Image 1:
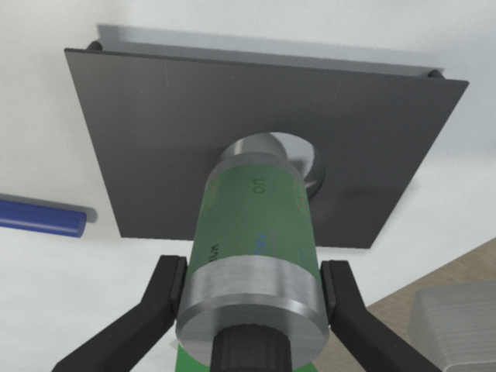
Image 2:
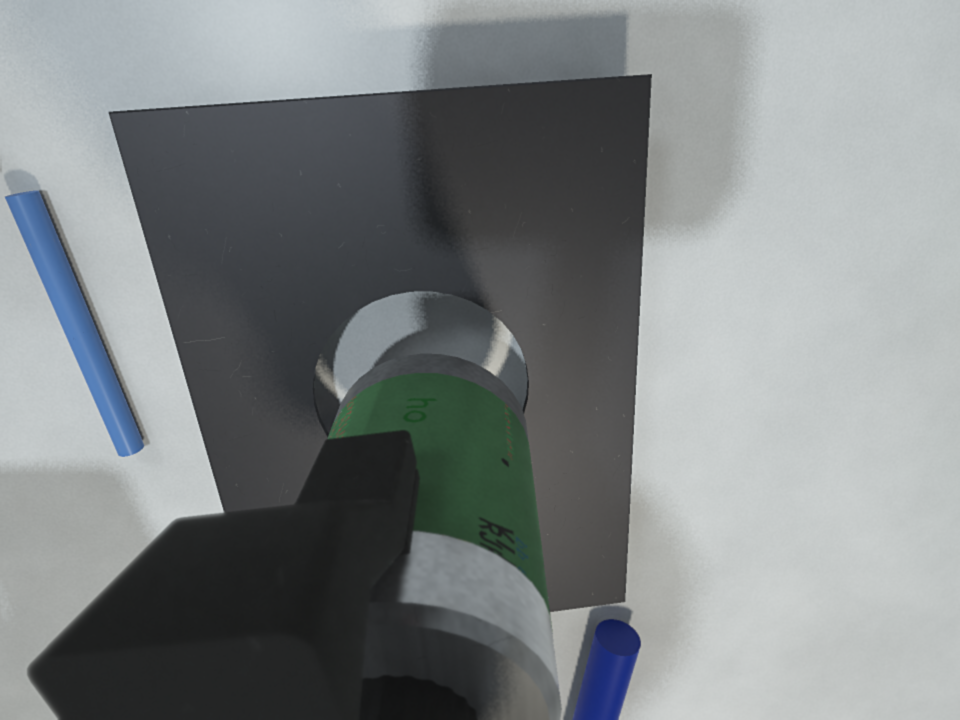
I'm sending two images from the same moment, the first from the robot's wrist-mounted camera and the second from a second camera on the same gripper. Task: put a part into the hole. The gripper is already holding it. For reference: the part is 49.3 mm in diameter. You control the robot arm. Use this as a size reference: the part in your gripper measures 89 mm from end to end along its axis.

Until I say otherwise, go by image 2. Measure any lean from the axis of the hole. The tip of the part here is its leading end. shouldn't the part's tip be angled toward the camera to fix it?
no
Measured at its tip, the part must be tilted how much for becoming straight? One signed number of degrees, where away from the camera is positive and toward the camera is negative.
+3°
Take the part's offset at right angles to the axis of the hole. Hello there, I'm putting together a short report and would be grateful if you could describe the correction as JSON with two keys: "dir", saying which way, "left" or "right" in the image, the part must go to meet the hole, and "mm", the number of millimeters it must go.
{"dir": "left", "mm": 1.6}
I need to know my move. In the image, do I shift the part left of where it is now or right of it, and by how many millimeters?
Left of it, 1.6 mm
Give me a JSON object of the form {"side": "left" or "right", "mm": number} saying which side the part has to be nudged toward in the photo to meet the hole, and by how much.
{"side": "left", "mm": 1.6}
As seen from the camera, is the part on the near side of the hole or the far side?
far
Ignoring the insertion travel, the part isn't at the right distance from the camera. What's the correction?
Bring it closer to the camera.
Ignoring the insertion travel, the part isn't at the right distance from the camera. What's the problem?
It's too far from the camera.
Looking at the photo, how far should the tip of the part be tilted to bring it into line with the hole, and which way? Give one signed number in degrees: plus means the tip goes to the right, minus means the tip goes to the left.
-6°
